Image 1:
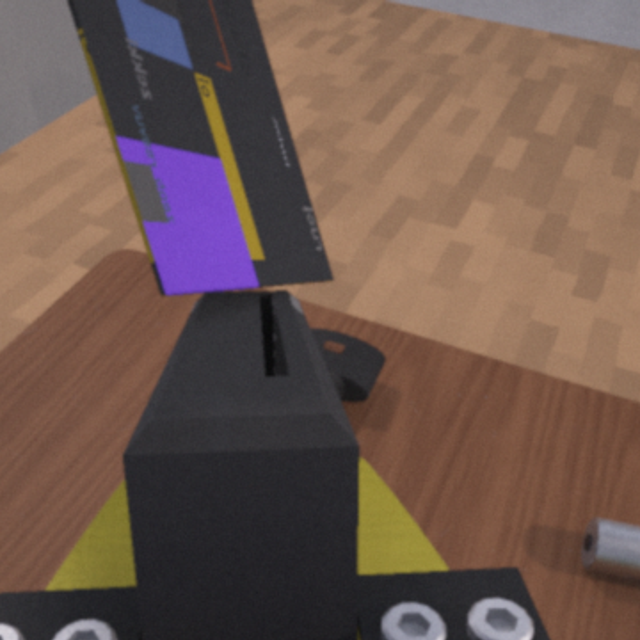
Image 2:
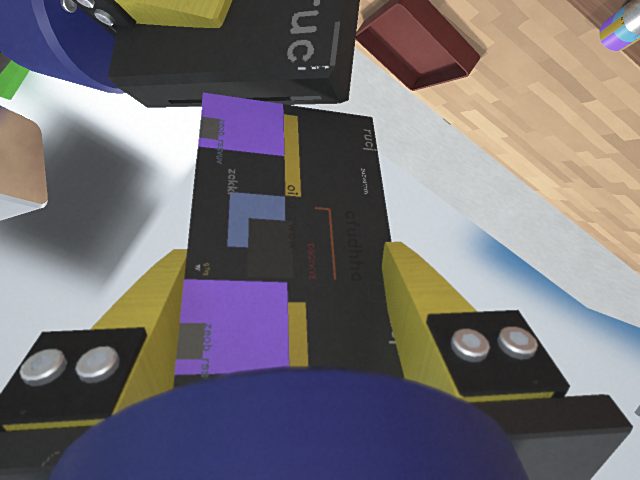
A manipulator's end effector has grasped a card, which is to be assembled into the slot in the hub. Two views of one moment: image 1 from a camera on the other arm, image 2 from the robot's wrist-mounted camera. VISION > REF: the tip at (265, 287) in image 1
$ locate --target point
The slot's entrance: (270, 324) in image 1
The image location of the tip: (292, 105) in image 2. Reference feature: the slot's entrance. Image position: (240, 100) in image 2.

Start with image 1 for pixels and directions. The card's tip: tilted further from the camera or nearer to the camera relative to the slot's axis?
Nearer
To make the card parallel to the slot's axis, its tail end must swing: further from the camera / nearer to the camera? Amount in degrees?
14° nearer
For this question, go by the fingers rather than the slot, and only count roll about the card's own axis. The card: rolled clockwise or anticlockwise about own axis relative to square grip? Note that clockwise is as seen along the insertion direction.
Clockwise
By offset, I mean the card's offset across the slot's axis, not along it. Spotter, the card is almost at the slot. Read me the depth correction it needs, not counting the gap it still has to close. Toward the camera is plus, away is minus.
+18.5 mm
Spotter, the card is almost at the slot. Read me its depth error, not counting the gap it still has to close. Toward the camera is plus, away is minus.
-18.5 mm
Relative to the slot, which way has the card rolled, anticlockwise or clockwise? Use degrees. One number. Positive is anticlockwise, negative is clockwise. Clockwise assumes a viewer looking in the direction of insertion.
-29
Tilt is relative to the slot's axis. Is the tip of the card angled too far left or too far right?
Too far right
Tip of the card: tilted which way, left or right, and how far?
15° to the right
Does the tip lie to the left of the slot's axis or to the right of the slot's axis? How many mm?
0.5 mm left
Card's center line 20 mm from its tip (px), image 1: (228, 165)
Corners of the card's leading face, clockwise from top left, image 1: (167, 296), (172, 294), (331, 280), (327, 282)
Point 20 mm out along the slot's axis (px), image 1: (265, 169)
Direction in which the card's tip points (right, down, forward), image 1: [0.29, 0.95, 0.09]
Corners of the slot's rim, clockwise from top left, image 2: (166, 100), (320, 95), (322, 99), (171, 103)
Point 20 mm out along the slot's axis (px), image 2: (231, 157)
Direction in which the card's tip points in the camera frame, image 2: [-0.06, -0.90, 0.44]
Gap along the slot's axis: 2.6 mm
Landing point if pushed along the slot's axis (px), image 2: (293, 98)
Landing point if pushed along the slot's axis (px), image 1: (266, 302)
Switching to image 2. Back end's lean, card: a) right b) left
a
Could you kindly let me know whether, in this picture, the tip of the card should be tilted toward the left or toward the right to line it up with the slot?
The tip should be tilted toward the right.
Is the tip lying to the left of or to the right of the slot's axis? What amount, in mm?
16.4 mm right
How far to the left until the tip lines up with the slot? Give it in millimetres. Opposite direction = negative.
16.4
